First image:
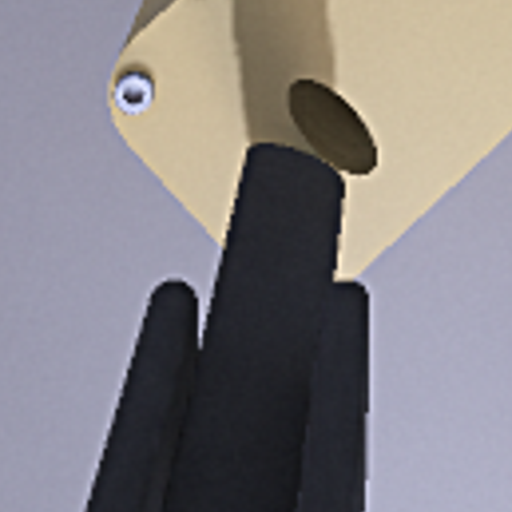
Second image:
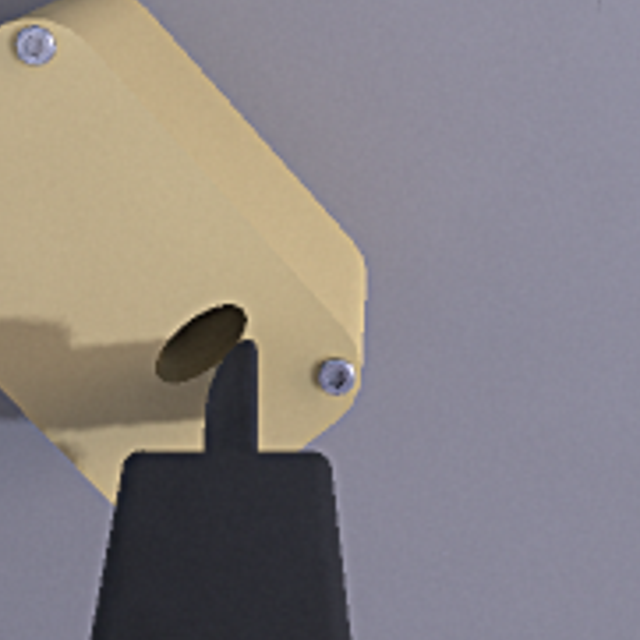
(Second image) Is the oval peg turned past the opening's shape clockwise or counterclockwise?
counterclockwise
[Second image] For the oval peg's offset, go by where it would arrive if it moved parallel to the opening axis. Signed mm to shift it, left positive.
6 mm
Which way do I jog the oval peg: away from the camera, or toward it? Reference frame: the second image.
toward
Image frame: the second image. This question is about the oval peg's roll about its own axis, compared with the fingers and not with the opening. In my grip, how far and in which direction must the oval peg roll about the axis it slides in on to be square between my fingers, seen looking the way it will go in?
22° counterclockwise
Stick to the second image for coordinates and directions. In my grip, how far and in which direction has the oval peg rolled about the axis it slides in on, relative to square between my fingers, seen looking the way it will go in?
22° clockwise
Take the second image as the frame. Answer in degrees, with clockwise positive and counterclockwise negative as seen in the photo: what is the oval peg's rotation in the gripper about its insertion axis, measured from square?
+22°
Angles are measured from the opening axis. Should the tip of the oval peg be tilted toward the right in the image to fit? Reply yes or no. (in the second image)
yes
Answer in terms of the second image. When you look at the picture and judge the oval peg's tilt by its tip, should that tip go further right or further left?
The tip should go further right.
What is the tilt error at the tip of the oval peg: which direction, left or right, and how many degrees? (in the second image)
Left, 6°
